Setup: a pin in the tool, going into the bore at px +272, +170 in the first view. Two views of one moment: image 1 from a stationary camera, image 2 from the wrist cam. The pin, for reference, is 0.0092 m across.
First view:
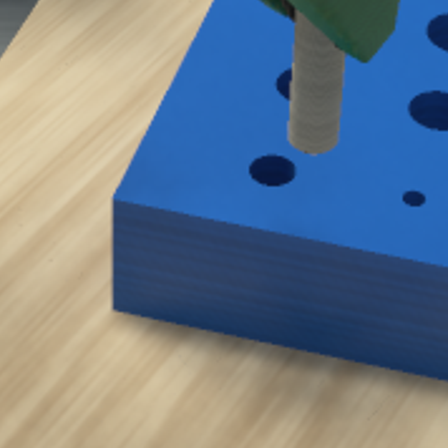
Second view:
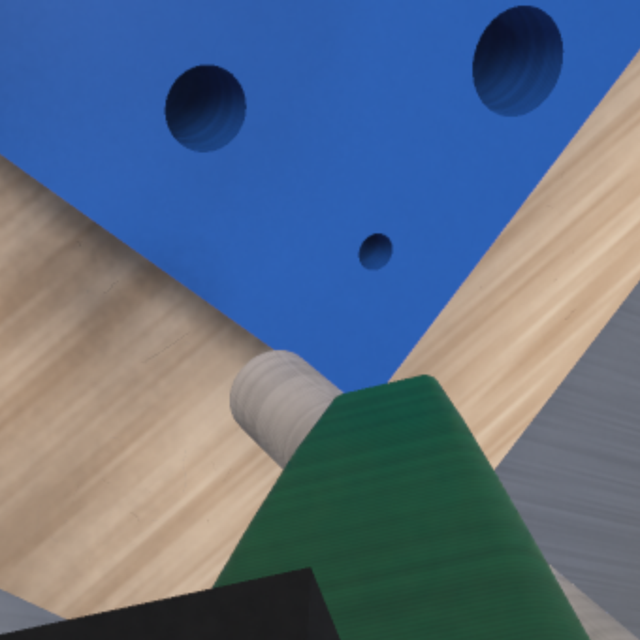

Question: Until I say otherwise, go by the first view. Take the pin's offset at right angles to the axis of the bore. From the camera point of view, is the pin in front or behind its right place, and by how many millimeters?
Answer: In front, 21.5 mm
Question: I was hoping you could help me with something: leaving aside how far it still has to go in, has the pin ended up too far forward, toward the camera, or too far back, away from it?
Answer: forward
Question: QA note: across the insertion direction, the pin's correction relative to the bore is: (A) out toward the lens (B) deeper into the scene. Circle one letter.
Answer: B
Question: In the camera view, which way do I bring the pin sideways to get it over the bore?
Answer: To the left
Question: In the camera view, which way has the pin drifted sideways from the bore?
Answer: To the right
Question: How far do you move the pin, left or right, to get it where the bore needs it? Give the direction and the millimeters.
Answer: 7.3 mm left
